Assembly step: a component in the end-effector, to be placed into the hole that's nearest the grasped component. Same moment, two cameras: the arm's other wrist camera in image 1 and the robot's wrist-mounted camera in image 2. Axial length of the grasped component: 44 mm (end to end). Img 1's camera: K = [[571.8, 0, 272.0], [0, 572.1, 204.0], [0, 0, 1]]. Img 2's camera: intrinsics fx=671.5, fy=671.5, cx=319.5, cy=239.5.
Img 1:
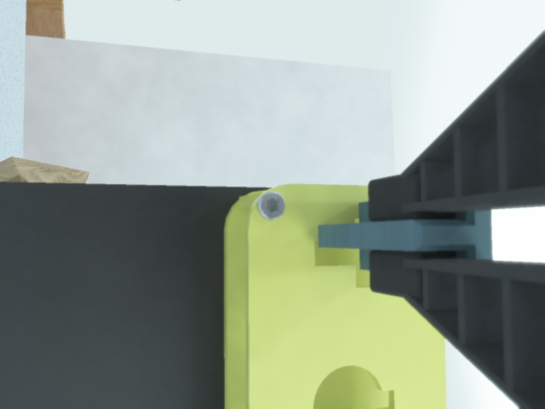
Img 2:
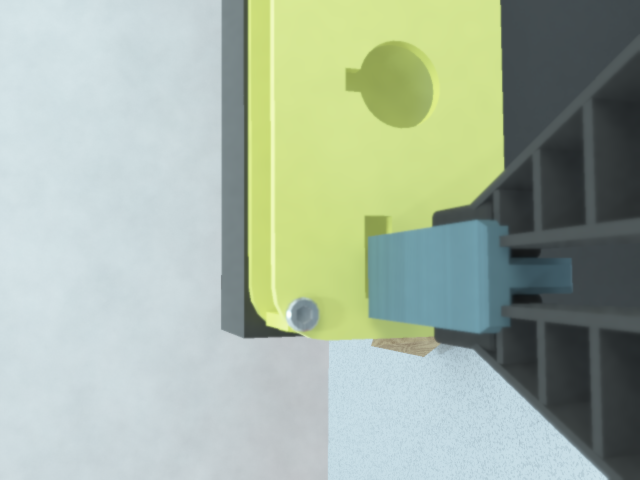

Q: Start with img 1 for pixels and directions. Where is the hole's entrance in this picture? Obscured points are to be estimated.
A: (347, 253)

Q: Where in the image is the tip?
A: (347, 235)

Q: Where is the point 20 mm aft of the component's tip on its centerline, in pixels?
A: (388, 235)

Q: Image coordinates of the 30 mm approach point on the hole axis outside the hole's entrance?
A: (413, 256)

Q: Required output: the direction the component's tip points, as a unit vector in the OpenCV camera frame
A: [-0.32, 0.06, 0.95]

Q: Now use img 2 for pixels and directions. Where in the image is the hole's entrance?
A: (402, 256)

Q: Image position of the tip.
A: (402, 276)

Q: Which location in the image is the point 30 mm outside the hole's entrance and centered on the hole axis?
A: (479, 251)

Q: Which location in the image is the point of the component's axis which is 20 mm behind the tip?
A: (449, 276)

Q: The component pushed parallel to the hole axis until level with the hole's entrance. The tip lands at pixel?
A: (402, 276)

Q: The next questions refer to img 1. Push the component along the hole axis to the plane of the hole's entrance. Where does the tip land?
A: (347, 235)

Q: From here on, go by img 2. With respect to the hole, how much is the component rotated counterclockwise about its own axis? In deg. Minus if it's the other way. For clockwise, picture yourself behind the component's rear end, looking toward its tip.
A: 0

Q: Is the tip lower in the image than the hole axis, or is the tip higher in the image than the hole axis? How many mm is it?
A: 4.3 mm lower

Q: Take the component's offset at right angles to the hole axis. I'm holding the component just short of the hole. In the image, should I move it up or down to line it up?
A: up

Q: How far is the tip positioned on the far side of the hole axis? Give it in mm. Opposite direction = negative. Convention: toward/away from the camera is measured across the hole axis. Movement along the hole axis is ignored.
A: -0.3

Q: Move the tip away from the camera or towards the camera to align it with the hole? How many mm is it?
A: 0.3 mm away
